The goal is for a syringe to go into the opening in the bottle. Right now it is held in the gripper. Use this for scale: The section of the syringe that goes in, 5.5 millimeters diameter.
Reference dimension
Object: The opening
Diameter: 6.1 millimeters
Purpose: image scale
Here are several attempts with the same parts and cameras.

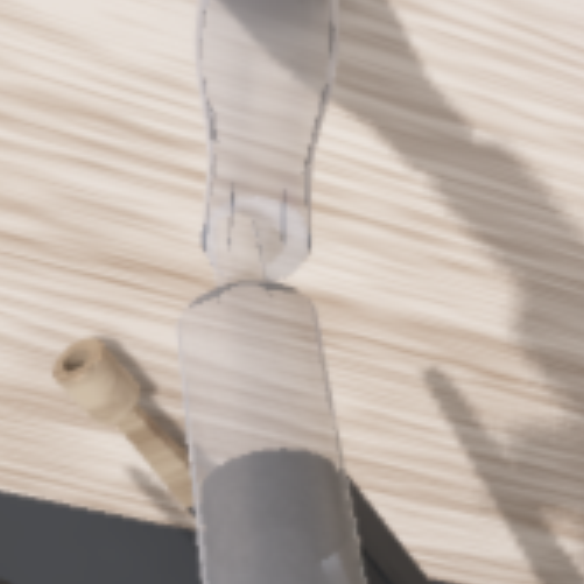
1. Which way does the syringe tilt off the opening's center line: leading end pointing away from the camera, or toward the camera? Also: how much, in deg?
toward, 10°
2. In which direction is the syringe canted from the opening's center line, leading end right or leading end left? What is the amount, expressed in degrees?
left, 9°
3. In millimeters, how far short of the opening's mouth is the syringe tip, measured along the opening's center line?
2.8 mm

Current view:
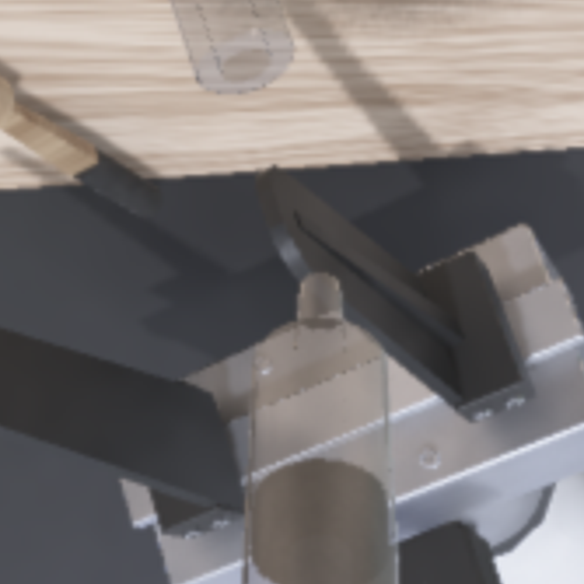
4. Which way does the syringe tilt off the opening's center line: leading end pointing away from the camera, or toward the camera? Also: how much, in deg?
away, 30°
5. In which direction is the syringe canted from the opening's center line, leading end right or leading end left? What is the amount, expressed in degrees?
right, 12°
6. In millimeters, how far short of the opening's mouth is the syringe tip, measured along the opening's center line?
27.7 mm

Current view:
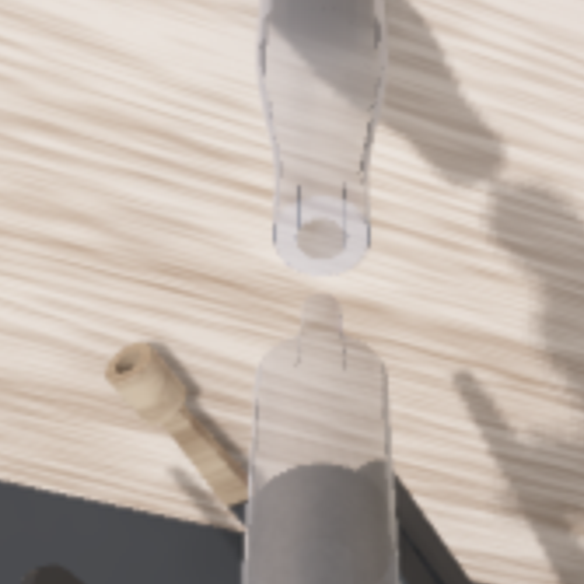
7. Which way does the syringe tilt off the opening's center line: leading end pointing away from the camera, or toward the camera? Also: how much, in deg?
away, 2°
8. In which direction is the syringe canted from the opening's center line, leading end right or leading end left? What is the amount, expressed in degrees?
0°
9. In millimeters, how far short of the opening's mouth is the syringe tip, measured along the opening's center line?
12.8 mm

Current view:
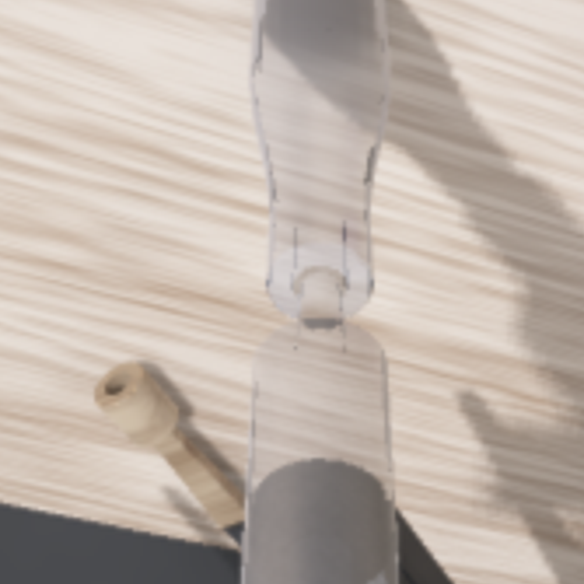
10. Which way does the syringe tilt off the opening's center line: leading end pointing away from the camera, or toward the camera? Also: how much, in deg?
0°
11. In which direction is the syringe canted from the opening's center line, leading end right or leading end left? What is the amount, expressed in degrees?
0°
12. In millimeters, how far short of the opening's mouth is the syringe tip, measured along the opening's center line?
0.2 mm

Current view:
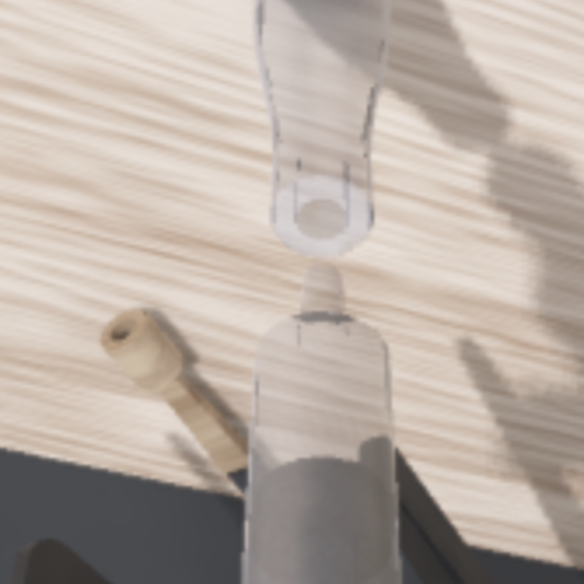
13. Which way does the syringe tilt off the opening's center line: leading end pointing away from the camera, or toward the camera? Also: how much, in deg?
0°
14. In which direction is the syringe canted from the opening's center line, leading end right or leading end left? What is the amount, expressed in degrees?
0°
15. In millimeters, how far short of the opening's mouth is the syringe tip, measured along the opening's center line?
9.7 mm

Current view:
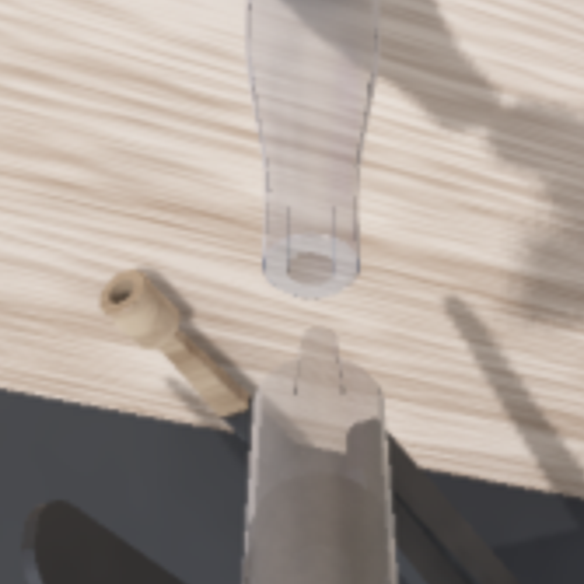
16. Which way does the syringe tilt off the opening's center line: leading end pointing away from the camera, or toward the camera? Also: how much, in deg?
away, 18°
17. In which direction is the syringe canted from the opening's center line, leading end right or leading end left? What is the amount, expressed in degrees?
0°
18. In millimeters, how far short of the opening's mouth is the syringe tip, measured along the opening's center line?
12.2 mm

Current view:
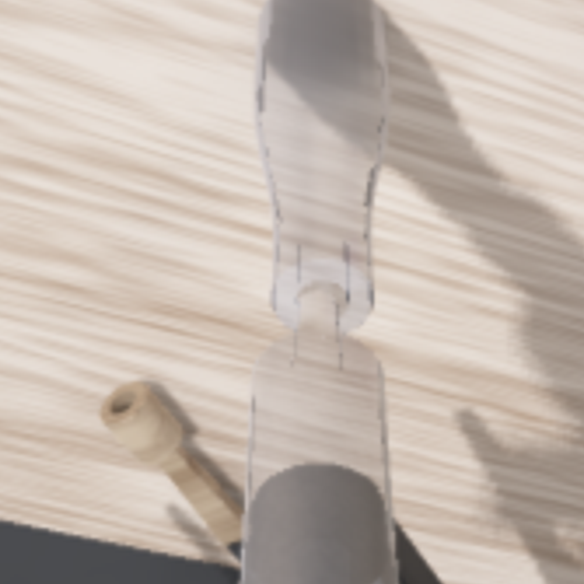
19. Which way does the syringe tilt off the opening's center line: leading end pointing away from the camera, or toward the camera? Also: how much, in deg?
away, 2°
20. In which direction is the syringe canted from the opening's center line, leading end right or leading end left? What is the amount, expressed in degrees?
0°
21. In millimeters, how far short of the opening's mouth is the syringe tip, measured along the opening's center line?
3.0 mm

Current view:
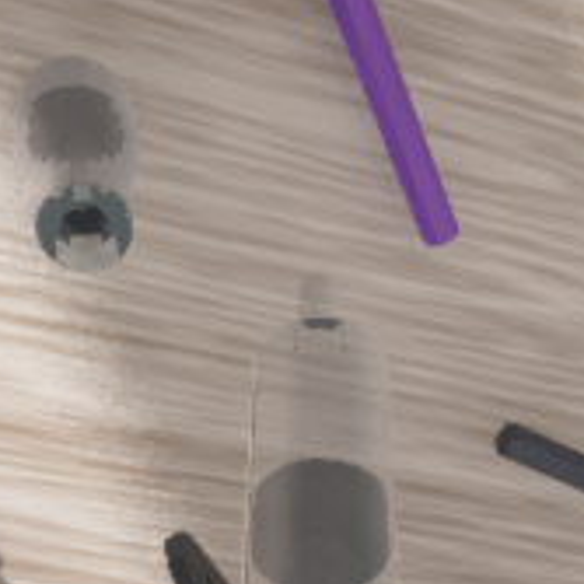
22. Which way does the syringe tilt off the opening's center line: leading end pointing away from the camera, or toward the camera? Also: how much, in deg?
toward, 17°
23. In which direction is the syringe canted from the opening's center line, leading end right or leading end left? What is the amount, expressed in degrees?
right, 15°
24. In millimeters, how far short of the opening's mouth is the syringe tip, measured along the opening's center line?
25.0 mm
